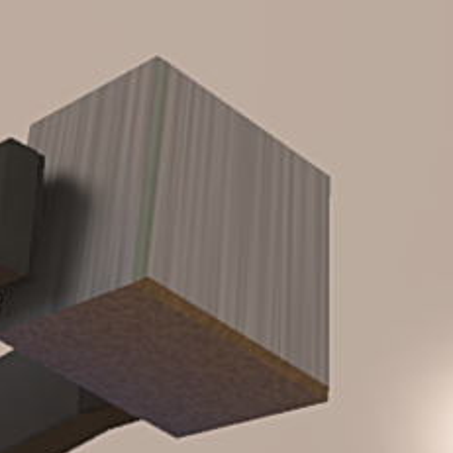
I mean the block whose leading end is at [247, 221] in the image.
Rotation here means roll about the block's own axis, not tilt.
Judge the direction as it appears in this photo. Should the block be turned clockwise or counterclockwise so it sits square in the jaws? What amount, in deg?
6 degrees counterclockwise

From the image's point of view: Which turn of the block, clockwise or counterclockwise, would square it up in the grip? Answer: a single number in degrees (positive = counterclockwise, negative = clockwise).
6

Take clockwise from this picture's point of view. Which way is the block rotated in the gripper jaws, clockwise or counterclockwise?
clockwise

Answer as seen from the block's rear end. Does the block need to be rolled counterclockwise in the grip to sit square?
no
